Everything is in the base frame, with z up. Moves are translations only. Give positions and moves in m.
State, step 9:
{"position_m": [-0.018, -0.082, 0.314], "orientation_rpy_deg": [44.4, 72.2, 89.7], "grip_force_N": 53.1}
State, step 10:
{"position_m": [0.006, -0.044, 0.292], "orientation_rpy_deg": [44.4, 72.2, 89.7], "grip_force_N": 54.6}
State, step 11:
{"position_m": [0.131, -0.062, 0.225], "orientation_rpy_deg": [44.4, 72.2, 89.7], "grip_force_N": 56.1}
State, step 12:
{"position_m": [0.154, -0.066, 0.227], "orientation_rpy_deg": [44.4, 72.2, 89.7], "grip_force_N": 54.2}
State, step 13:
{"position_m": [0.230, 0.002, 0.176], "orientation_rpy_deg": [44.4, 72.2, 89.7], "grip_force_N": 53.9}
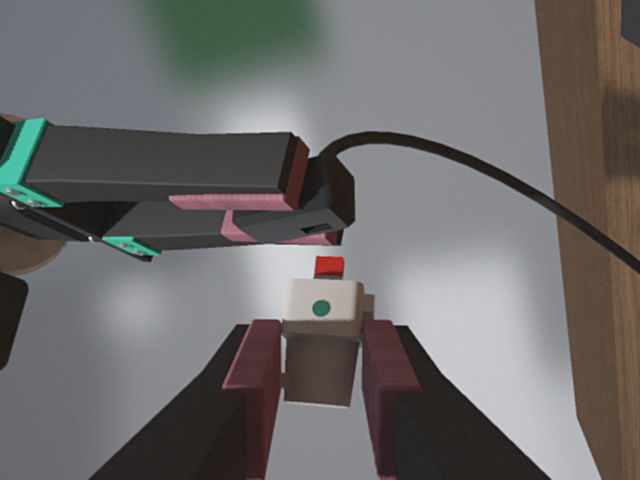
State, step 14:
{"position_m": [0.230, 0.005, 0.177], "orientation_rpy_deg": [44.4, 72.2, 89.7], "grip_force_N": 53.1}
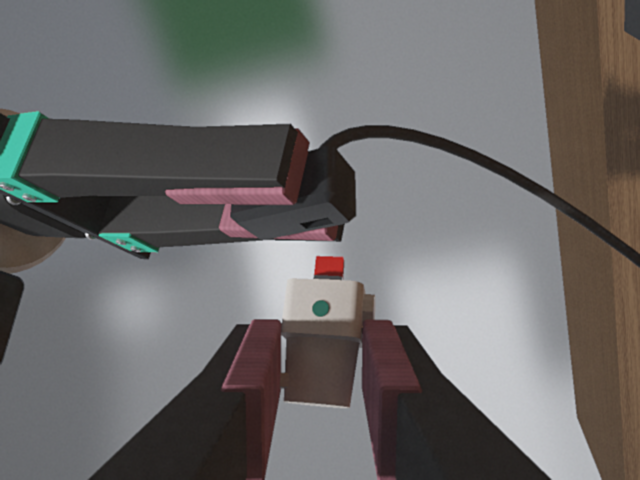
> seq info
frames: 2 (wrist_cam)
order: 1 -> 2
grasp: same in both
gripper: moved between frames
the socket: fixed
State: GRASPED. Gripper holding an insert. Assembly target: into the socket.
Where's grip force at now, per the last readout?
53.1 N

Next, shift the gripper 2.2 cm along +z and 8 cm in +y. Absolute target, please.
[0.230, 0.085, 0.199]
